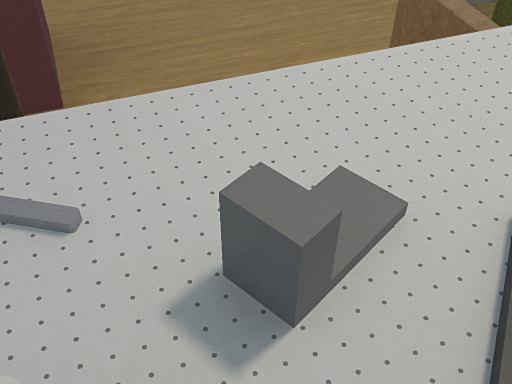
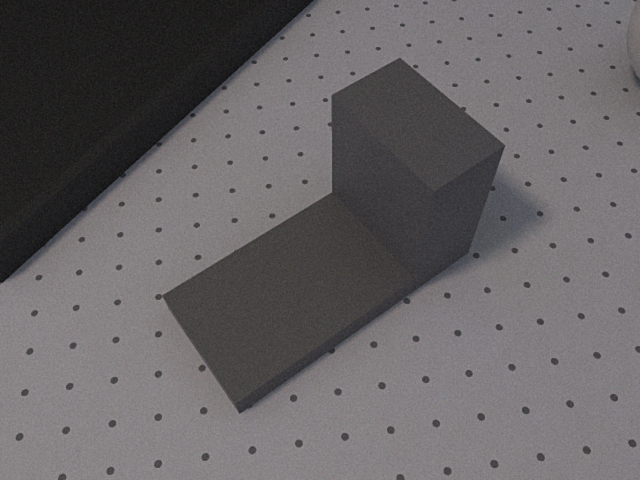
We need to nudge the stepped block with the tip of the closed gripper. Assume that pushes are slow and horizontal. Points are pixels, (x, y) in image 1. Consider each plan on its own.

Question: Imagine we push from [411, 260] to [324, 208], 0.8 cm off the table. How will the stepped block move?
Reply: It slides, and turns counterclockwise by about 40° (seen from above).

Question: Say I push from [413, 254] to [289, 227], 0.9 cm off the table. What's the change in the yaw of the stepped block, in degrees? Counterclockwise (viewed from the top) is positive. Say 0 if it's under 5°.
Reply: 37

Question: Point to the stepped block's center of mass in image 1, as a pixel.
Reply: [296, 238]

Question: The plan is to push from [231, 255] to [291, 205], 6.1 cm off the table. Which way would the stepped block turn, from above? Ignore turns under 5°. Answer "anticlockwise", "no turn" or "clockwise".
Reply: no turn

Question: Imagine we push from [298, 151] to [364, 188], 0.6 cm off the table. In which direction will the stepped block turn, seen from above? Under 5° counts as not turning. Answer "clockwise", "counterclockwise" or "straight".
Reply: clockwise
